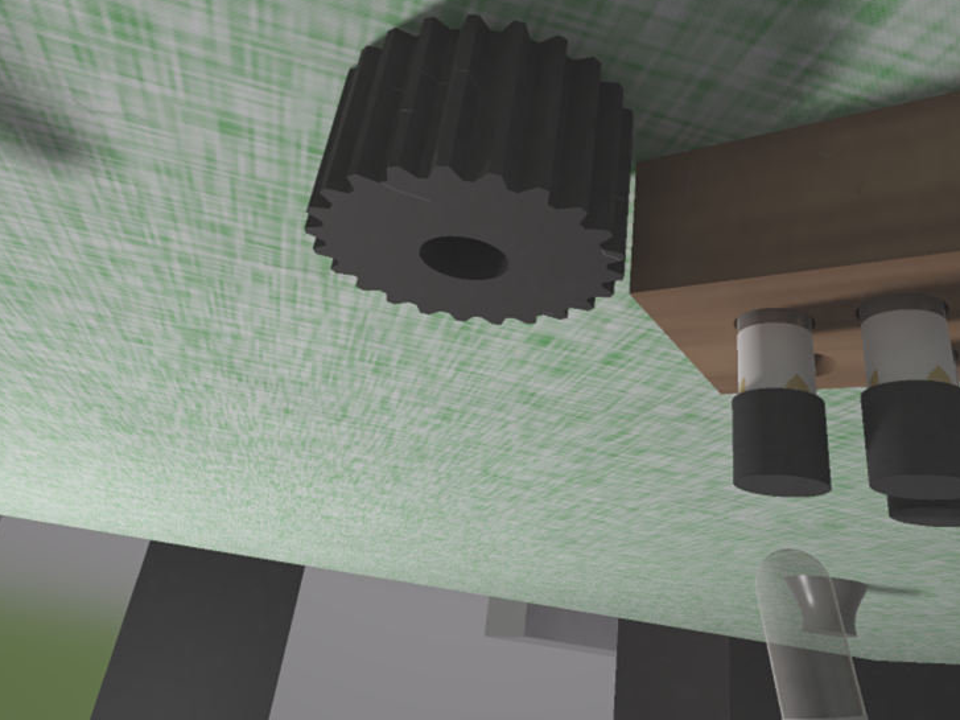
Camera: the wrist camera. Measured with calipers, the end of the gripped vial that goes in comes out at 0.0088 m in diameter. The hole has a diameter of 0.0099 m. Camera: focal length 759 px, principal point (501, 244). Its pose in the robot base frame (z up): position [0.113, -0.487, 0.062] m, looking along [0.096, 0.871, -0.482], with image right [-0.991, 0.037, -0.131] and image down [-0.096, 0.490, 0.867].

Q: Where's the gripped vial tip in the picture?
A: (785, 549)

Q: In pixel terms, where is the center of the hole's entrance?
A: (800, 365)

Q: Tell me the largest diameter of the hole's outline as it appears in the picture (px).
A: 75 px

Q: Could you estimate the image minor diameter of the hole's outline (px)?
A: 26 px

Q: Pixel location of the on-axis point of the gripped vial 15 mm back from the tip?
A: (817, 691)

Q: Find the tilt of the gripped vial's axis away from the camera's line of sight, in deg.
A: 83°

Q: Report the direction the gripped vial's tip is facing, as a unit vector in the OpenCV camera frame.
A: [-0.06, -0.86, 0.51]

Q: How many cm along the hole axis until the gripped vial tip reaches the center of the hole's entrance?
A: 2.5 cm

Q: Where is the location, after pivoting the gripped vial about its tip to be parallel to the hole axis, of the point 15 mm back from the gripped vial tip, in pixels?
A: (791, 690)

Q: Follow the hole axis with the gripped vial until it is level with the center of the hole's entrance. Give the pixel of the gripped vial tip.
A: (776, 356)

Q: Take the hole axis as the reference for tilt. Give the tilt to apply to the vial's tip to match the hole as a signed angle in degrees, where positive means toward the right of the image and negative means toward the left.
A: +11°

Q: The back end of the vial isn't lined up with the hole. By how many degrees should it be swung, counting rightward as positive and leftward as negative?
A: -11°

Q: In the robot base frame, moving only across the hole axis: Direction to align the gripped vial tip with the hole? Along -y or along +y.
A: +y

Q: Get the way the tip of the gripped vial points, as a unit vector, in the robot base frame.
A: [0.19, 0.02, -0.98]

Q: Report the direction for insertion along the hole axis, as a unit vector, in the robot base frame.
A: [0.00, 0.00, -1.00]

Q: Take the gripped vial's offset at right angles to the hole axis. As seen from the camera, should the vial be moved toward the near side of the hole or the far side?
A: far

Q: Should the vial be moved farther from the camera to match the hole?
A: Yes

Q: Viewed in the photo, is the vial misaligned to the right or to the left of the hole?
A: Left

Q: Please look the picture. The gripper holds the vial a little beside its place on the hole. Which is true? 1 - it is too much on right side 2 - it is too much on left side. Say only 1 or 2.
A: 2

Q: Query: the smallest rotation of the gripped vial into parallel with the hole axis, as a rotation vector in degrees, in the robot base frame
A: [-1, 11, 0]
